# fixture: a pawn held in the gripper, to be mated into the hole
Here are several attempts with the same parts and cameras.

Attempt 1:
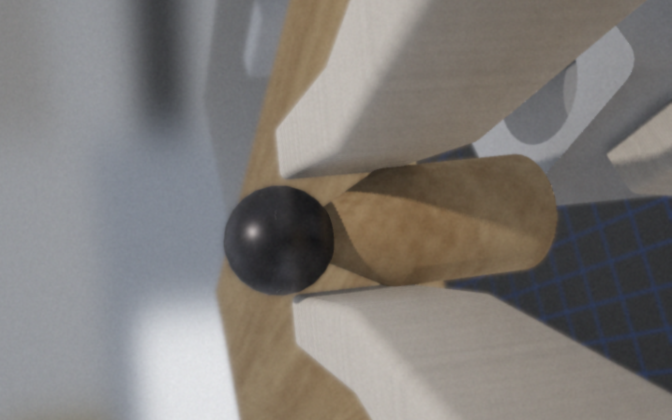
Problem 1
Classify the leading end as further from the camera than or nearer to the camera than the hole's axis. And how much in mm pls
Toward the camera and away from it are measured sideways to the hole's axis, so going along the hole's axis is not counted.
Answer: 6.4 mm nearer
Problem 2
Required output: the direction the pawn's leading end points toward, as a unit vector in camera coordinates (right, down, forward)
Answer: [0.98, -0.12, 0.14]
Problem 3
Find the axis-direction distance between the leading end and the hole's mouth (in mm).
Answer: 8.1

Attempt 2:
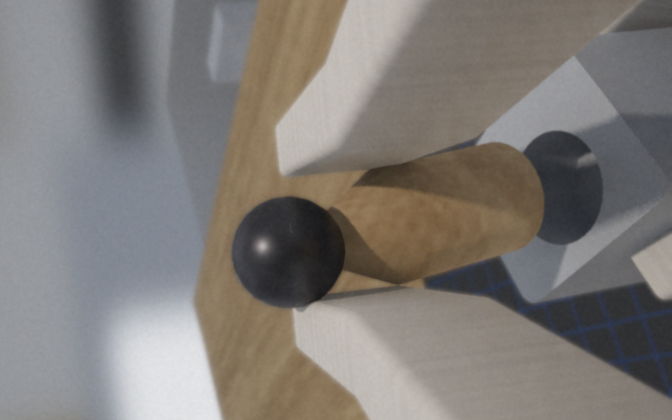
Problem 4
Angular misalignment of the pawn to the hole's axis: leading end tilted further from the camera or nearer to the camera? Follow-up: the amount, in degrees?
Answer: 6° further
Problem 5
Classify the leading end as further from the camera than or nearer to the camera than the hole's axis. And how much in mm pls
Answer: 2.9 mm further
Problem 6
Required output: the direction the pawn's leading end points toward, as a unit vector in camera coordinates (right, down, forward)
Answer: [0.93, -0.24, 0.28]
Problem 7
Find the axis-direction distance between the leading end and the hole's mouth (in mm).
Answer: 8.9

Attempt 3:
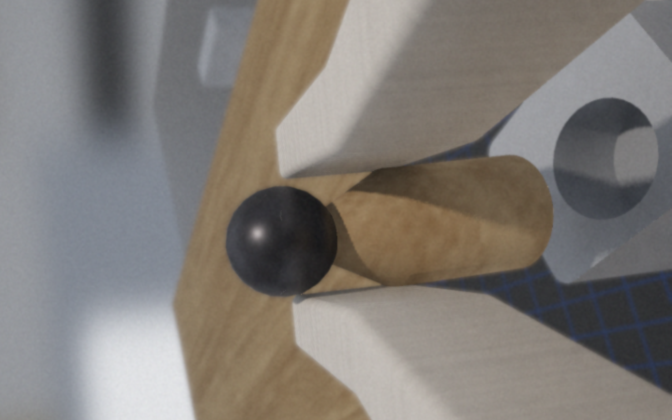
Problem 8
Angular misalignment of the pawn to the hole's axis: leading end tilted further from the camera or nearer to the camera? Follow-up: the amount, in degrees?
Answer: 2° nearer
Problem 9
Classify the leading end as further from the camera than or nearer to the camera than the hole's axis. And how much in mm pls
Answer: 5.9 mm further
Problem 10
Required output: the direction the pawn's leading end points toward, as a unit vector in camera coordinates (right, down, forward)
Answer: [0.97, -0.13, 0.20]
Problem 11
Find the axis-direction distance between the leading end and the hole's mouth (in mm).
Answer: 12.7

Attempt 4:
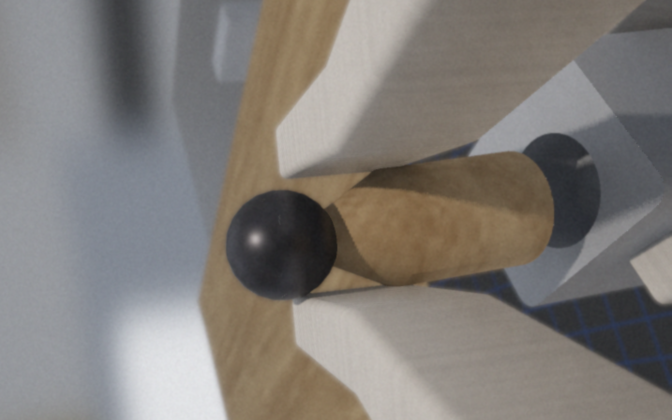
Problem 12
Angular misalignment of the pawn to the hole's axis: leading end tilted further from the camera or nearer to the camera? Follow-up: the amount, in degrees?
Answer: 0°
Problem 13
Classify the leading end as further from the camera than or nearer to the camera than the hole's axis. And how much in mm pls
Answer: 0.4 mm further
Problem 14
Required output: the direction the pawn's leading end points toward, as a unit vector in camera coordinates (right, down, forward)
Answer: [0.97, -0.16, 0.18]
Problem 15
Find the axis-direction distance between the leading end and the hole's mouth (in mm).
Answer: 7.8

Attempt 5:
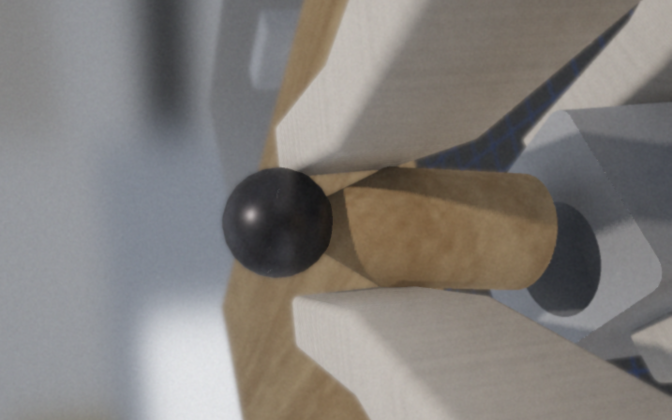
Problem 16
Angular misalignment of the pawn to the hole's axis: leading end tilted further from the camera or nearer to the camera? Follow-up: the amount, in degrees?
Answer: 1° further
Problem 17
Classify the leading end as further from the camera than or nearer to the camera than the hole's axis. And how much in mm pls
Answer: 0.9 mm nearer
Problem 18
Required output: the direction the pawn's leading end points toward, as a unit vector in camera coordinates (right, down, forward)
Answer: [0.99, 0.03, 0.14]
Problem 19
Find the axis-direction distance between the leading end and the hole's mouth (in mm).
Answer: 7.0
